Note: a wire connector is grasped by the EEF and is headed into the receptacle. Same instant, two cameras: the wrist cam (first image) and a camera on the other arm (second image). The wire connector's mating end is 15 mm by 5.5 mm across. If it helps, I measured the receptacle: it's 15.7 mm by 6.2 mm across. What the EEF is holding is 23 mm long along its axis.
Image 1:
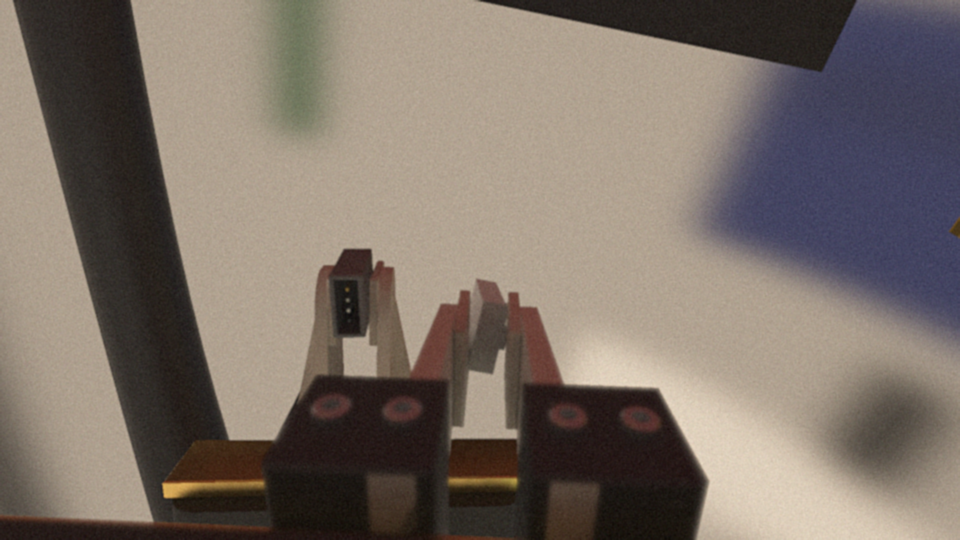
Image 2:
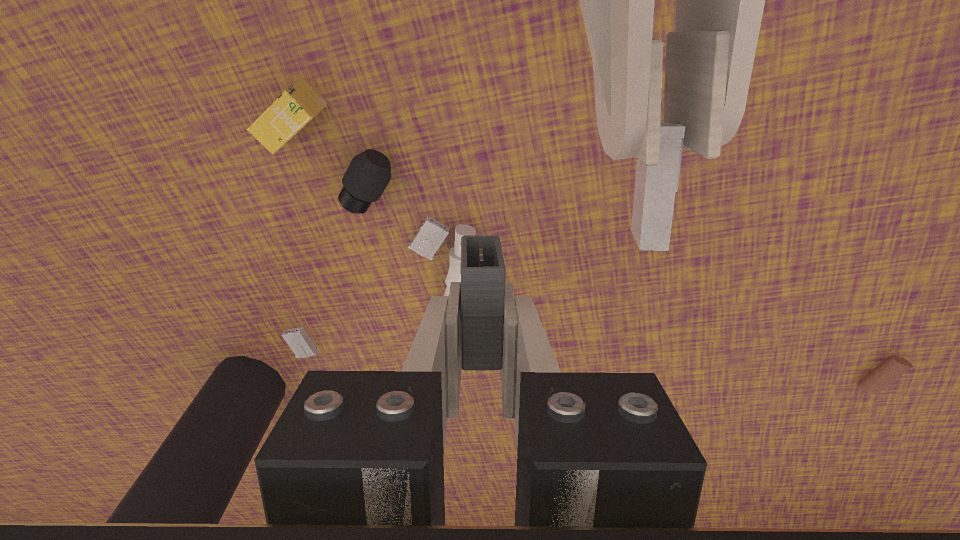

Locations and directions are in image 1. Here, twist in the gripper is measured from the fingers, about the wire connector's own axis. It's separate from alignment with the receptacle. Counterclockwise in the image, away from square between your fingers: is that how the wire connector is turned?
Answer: No

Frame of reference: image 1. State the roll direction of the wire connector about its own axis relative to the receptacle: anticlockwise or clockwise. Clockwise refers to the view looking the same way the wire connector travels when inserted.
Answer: Clockwise

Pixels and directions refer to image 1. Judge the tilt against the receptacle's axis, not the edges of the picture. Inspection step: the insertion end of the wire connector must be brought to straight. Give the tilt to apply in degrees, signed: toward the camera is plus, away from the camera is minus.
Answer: 6.4°

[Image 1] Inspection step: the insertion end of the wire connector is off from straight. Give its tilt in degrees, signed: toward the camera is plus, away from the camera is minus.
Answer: -6.4°

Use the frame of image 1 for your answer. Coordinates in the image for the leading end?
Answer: [479, 306]

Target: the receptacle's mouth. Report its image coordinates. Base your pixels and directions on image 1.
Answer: [347, 307]

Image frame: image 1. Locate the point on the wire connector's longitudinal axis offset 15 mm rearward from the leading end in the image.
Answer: [484, 325]

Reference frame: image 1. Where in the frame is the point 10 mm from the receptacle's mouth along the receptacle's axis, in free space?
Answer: [340, 324]

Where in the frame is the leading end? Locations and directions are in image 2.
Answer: [648, 241]

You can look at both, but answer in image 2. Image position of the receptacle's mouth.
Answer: [481, 250]

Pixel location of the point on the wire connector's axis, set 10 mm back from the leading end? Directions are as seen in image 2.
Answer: [653, 193]

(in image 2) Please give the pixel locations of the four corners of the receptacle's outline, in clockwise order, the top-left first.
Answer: [466, 237], [494, 236], [499, 266], [467, 266]

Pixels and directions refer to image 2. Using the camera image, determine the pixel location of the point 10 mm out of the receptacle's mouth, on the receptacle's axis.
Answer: [482, 204]

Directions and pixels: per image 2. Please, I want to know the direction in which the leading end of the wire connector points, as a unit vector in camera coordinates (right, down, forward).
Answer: [0.01, 0.95, 0.32]

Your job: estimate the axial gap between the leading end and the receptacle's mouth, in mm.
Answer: 1.8 mm

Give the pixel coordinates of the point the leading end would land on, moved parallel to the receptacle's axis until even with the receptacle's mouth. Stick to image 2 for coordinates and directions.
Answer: [647, 248]

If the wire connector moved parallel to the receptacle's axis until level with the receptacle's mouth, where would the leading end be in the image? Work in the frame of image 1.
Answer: [479, 304]

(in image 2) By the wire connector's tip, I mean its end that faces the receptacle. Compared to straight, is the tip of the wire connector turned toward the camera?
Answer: Yes

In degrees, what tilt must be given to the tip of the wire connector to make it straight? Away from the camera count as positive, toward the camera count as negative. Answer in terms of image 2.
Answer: +6.2°
